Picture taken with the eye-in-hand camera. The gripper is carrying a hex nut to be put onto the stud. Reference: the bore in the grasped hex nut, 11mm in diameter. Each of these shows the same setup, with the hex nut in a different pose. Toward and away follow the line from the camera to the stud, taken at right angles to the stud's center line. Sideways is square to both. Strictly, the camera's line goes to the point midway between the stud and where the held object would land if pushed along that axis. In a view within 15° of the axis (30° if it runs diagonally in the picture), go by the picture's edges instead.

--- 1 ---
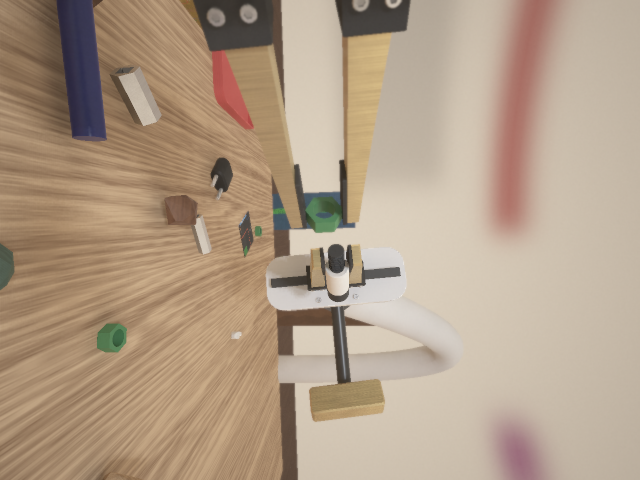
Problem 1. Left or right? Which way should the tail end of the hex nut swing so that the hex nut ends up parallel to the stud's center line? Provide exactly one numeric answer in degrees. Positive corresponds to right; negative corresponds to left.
-4
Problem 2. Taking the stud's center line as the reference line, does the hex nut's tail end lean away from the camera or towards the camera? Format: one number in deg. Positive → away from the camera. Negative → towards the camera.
0
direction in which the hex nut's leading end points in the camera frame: [-0.01, 0.56, 0.83]

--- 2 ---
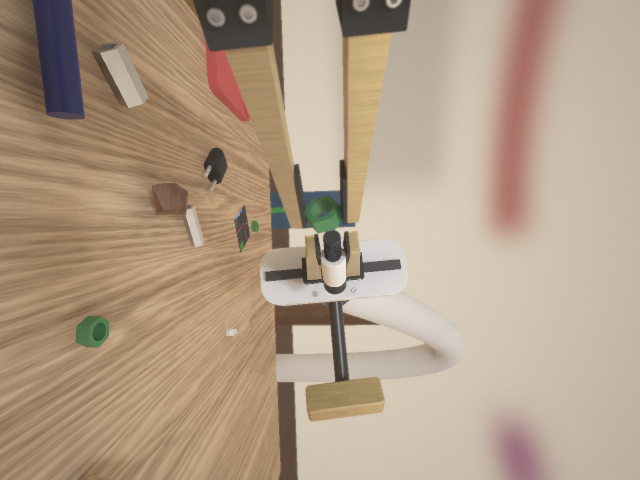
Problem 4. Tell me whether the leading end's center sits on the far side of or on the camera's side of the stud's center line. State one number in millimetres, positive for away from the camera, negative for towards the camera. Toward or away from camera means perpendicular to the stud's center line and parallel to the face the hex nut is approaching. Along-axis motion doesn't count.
1.2
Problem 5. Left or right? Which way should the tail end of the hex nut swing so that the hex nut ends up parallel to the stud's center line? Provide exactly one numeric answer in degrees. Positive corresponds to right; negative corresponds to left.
13
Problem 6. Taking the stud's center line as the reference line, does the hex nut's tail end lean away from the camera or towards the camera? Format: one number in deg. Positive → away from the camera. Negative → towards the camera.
6
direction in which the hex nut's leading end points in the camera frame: [0.30, 0.60, 0.74]

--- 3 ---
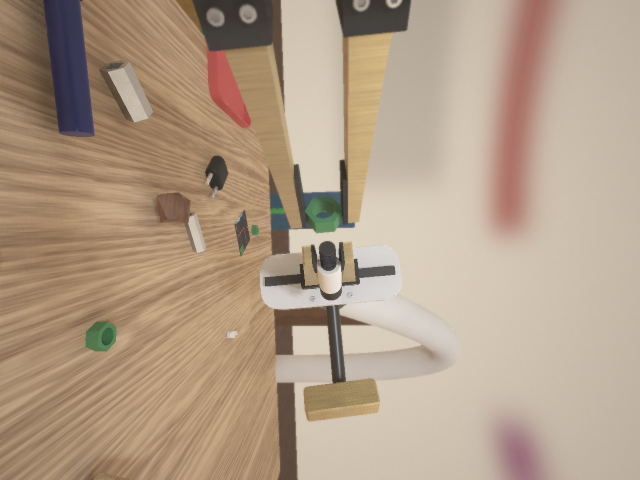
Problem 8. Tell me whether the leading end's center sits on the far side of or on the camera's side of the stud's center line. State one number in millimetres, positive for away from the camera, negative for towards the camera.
0.0
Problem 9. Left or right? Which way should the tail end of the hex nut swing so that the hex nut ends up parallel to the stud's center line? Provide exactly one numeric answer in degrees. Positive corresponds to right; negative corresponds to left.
0
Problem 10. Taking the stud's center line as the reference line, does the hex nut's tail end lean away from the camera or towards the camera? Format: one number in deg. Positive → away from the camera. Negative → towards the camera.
0
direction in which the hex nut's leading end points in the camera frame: [0.07, 0.56, 0.83]

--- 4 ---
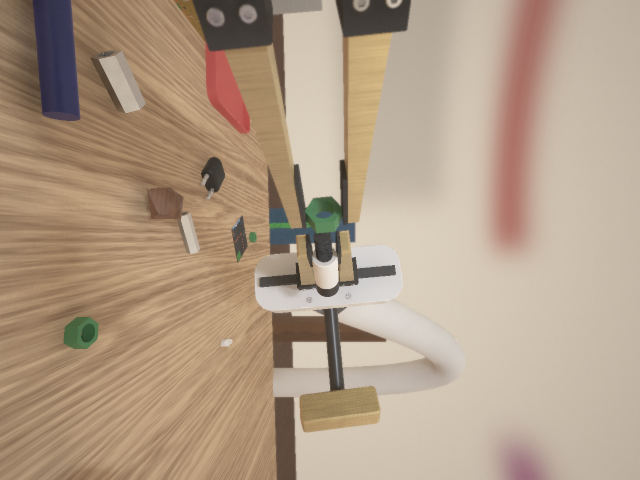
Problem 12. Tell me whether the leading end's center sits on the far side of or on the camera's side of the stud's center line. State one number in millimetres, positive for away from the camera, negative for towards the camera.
0.0
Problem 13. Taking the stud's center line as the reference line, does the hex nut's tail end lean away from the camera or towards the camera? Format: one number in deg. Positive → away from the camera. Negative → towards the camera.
-3
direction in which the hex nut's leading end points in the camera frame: [0.07, 0.56, 0.83]

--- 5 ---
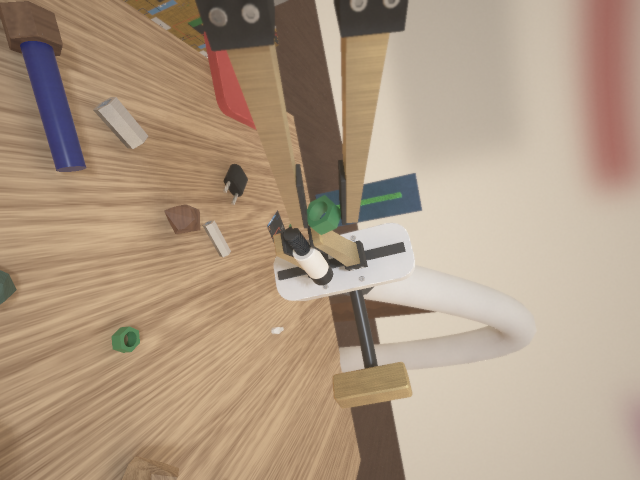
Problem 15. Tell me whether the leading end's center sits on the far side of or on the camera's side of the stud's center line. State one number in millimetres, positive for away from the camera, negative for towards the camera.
-18.3
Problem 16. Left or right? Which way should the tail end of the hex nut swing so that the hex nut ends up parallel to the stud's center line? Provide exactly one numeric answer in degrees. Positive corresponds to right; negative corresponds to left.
14
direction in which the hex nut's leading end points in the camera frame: [0.58, 0.43, 0.69]

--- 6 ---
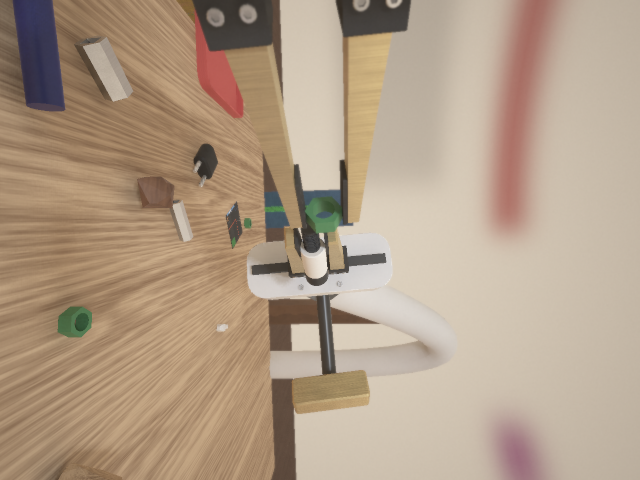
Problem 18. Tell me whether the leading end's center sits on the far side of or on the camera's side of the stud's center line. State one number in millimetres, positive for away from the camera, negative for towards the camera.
-5.3
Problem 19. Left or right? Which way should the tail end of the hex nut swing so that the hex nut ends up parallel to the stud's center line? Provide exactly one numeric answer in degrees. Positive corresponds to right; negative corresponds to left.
0
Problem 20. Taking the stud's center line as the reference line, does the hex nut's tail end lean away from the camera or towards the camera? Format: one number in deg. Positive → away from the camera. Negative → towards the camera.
0
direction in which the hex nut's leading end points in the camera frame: [0.07, 0.56, 0.83]
